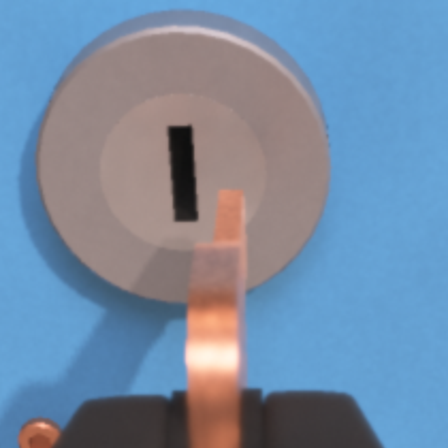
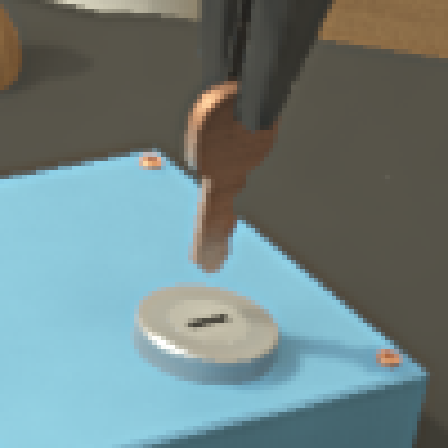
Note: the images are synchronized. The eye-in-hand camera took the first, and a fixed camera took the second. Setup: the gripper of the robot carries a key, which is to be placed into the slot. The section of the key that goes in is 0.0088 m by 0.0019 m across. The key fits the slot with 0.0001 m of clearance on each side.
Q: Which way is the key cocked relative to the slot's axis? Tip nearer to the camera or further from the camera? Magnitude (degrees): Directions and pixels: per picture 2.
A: Further, 2°
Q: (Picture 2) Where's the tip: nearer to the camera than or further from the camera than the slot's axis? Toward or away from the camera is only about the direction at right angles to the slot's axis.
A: Further
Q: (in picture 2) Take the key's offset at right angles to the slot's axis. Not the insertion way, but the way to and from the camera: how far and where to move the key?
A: 4.7 mm closer to the camera
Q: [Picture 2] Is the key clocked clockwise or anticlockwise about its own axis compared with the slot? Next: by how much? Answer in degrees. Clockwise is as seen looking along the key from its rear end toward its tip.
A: Clockwise, 1°
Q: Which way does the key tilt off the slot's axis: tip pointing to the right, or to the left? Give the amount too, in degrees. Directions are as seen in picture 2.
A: Right, 1°
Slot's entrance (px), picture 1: [183, 174]
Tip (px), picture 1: [234, 227]
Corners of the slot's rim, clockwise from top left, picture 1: [167, 125], [192, 124], [198, 221], [174, 221]
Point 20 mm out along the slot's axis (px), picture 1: [171, 271]
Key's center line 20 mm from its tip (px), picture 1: [226, 327]
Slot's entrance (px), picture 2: [208, 321]
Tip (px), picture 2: [209, 270]
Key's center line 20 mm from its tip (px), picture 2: [225, 176]
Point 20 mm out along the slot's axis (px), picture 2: [227, 226]
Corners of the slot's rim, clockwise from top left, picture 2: [185, 322], [225, 313], [232, 319], [192, 328]
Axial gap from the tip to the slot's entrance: 7.7 mm
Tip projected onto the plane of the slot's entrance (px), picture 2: [202, 306]
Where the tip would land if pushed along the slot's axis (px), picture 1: [235, 192]
